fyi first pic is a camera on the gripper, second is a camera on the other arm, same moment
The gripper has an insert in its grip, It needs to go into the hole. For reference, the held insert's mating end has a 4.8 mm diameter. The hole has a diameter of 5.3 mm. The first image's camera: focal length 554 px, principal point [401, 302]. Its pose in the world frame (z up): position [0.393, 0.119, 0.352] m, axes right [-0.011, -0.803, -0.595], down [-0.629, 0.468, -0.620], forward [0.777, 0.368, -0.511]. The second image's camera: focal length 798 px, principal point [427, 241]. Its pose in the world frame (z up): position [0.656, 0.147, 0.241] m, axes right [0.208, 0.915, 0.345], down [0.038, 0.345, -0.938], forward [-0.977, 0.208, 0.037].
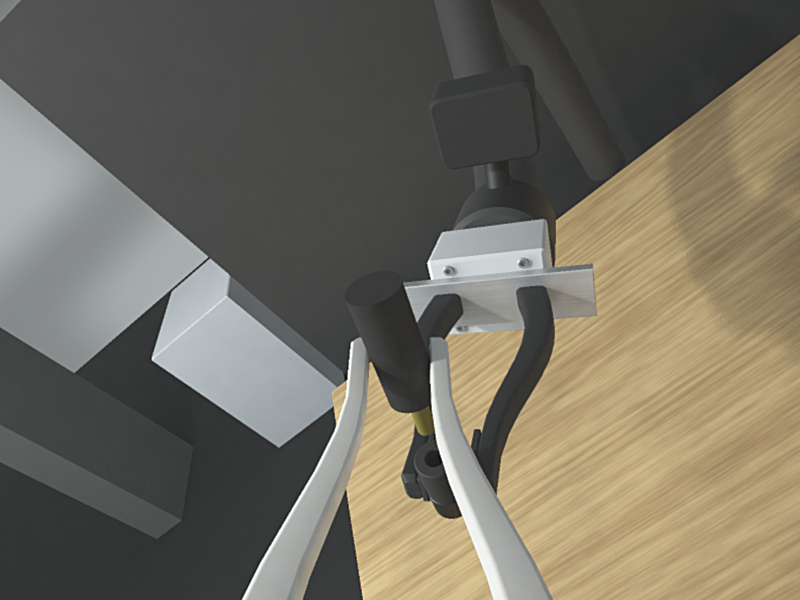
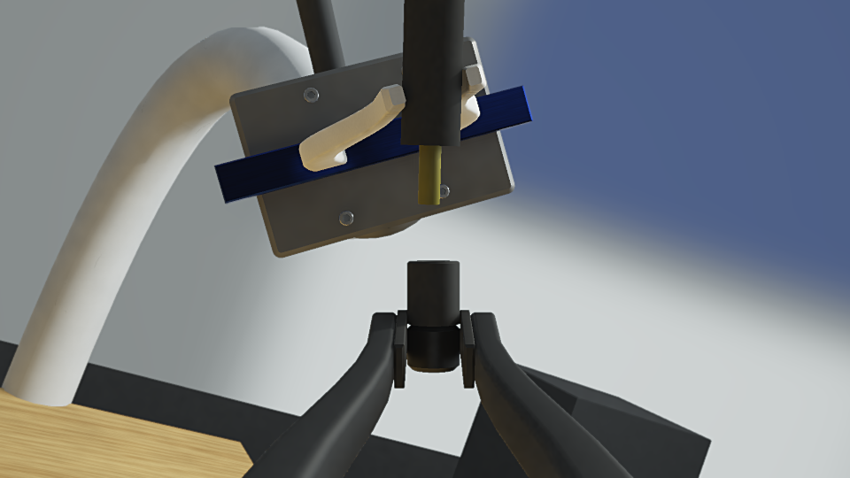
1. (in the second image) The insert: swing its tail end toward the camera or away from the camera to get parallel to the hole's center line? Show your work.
If it were straight, the insert would be seen about 92° from end-on
It's seen about 86° from end-on
Its tail end leans 92 - 86 = 6° toward the camera, so its tip points away from the camera
Answer: away

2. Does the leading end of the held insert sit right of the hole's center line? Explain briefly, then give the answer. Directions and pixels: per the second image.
Tip at [428, 204], hole at [433, 261]
Gap along the axis ≈ 12.6 mm
Pushed straight in, it lands at [428, 261]
Its miss has a component of 4.8 px left
Scale that way ≈ 4.53 px/mm
Offset = 4.8 / 4.53 = 1.1 mm
Answer: no

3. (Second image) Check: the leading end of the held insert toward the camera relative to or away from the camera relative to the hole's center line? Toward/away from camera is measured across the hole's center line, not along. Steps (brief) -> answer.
The second image: tip at [428, 204], hole at [433, 261]
The first image: tip at [427, 428], hole at [434, 457]
Let g be the gap along the axis, d the offset away from the second image's camera, and s the offset to the right in the second image
s ≈ -1.1 mm
In the second image it looks 12.6 mm out along the axis: 1.0 g + 0.04 d = 12.6
In the first image it looks 7.4 mm out along the axis: 0.58 g - 0.71 d + 0.4 s = 7.4
Solving: g = 12.6 mm, d = -0.7 mm
Answer: toward

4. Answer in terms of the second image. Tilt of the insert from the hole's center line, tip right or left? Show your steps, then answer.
Tip at [428, 204]
30 mm back along its center line: [432, 65]
If it were straight, that would be at [428, 67]
The difference has a component of 3.8 px right
At about 4.59 px/mm, that's 3.8 / 4.59 = 0.8 mm
Its tail end leans asin(0.8 / 30) = 2° that way, so its tip points left
Answer: left
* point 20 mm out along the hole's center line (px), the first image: [415, 413]
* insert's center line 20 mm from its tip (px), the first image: [405, 372]
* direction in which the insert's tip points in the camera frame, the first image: [0.28, 0.79, 0.54]
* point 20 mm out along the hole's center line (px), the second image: [433, 170]
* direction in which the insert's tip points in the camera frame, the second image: [-0.03, 0.99, 0.12]
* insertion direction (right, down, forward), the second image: [0.00, 1.00, 0.01]
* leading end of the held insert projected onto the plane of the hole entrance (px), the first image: [438, 455]

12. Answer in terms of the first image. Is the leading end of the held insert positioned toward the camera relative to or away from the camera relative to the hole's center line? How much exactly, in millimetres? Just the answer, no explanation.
0.1 mm away
